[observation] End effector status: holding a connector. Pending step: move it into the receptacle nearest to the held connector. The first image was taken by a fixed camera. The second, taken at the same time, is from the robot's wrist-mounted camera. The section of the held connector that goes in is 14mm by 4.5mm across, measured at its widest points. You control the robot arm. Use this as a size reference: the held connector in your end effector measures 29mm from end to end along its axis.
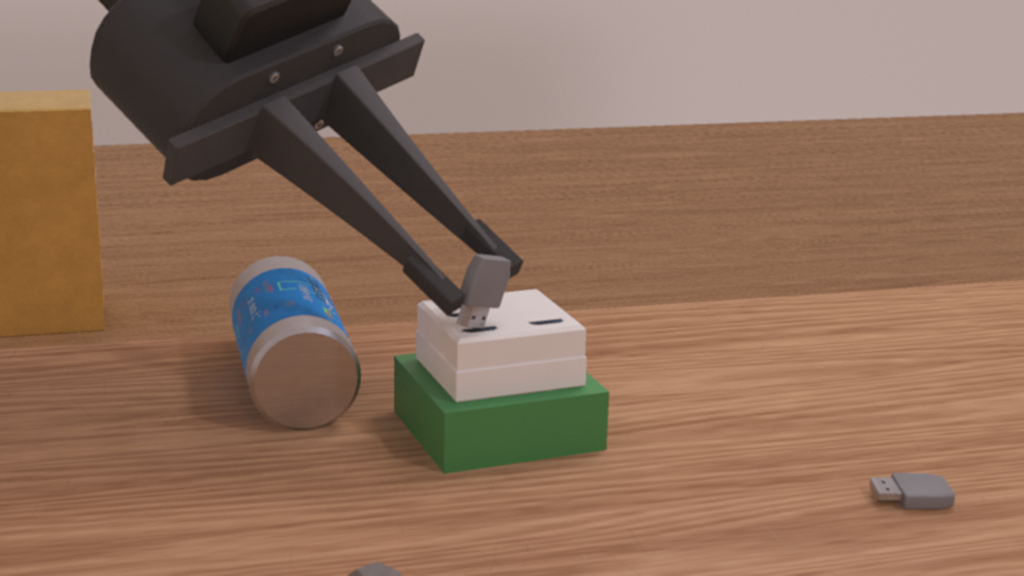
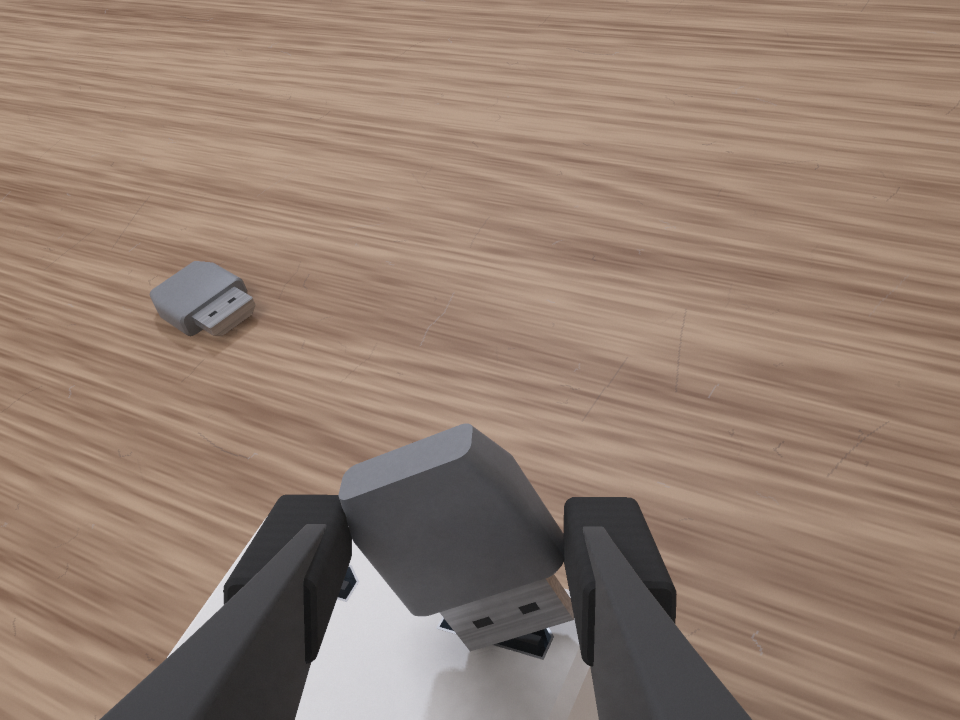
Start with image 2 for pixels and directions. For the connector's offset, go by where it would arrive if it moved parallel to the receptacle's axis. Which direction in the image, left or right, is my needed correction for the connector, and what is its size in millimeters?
Left, 3 mm
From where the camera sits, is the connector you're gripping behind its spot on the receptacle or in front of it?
In front
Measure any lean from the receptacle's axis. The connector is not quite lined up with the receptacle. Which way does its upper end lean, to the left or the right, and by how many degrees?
To the left, 13.3°
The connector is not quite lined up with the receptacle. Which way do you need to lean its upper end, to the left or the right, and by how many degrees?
To the right, 13.3°
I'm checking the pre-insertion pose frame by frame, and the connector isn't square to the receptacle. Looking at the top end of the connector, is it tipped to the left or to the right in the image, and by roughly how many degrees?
To the left, about 13.3°
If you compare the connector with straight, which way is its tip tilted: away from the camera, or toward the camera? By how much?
Toward the camera, 11.1 degrees
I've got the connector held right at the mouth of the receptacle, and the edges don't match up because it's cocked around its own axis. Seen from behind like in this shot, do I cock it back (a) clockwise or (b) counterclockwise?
a
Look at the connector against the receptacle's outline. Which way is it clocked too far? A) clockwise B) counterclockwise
B
